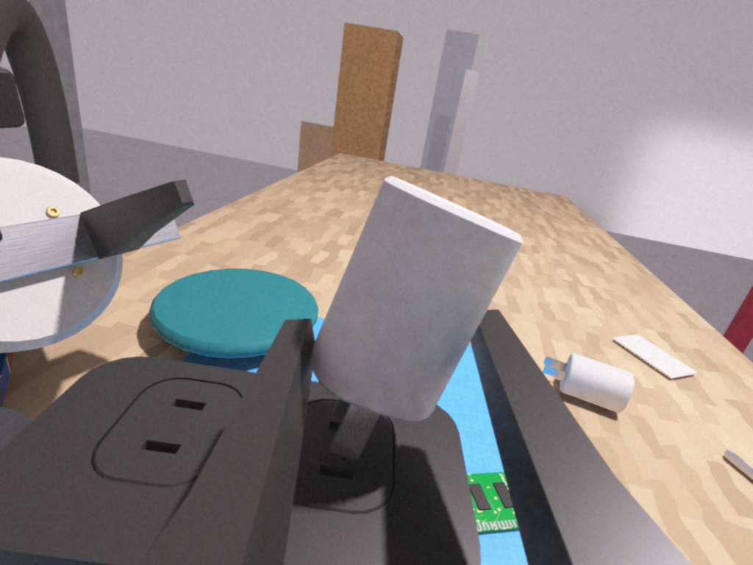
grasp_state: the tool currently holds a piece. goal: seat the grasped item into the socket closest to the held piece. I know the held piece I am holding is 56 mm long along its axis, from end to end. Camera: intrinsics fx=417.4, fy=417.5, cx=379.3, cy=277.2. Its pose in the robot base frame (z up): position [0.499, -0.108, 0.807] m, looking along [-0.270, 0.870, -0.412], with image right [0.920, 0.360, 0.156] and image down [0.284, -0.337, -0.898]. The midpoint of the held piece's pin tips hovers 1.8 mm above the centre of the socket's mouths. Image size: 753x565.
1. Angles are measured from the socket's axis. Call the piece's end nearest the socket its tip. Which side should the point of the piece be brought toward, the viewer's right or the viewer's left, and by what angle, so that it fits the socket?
The viewer's right, 14.2°
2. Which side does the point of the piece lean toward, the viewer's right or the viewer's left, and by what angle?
The viewer's left, 14.2°
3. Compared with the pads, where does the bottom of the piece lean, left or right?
left
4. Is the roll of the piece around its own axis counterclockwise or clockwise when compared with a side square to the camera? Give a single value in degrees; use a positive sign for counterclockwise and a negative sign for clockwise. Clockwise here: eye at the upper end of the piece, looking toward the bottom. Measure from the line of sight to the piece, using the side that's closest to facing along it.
+14.7
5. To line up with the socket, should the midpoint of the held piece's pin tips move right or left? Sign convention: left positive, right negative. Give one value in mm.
+0.1
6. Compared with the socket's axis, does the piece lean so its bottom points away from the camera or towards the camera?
towards
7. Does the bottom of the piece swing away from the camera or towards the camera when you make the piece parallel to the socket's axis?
away
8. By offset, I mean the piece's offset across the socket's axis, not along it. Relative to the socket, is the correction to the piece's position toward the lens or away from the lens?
Toward the lens
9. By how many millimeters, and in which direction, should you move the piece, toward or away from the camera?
2.0 mm toward the camera
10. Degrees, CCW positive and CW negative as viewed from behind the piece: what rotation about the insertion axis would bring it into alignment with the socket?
-2.7°
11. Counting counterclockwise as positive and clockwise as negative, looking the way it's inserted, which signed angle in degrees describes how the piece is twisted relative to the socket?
2.7°
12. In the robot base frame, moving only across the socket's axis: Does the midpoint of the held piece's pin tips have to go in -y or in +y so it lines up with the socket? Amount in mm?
-y, 1.9 mm
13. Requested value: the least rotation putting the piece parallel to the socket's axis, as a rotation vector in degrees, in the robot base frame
[13, -11, 0]
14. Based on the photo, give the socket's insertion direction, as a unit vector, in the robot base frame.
[0.00, 0.00, -1.00]
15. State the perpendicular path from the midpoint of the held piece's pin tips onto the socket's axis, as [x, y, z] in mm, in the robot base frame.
[0.5, -1.9, 0.0]
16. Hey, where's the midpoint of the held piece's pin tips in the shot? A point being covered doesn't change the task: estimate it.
(343, 435)
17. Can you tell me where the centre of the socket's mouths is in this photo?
(340, 448)
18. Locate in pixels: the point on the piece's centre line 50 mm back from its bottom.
(439, 234)
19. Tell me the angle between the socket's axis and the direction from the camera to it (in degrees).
43.0°
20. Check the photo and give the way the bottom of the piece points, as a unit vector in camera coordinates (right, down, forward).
[-0.40, 0.88, 0.25]
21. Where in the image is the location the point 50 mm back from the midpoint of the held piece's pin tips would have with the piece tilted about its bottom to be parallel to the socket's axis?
(377, 225)
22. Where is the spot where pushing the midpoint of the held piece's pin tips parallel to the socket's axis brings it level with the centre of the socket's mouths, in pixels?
(342, 441)
